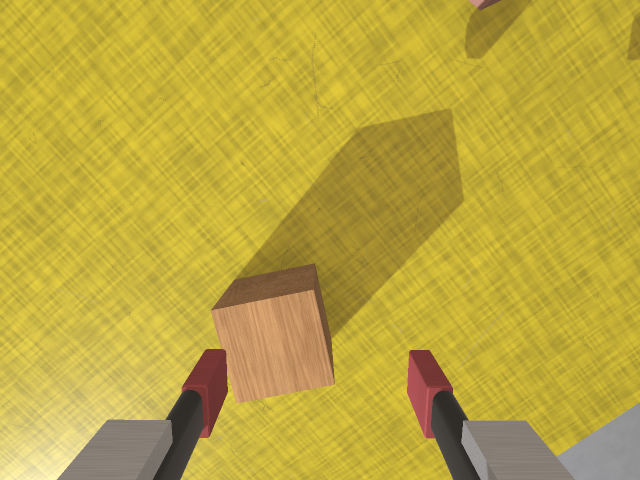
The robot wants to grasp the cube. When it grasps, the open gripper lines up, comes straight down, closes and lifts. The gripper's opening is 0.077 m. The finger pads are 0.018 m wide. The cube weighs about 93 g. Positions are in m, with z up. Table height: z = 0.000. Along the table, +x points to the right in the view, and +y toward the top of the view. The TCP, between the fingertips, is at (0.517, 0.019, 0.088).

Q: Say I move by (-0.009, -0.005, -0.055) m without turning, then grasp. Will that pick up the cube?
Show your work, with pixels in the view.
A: Open fingertips: (235, 328) and (369, 329)
Their height above the table: 0.032 m
Way in: a finger hits the cube at (215, 327).
Answer: No

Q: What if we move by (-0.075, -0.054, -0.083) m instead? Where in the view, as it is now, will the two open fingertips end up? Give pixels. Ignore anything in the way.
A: (148, 379) and (263, 380)

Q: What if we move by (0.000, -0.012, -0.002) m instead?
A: (229, 394) and (405, 394)
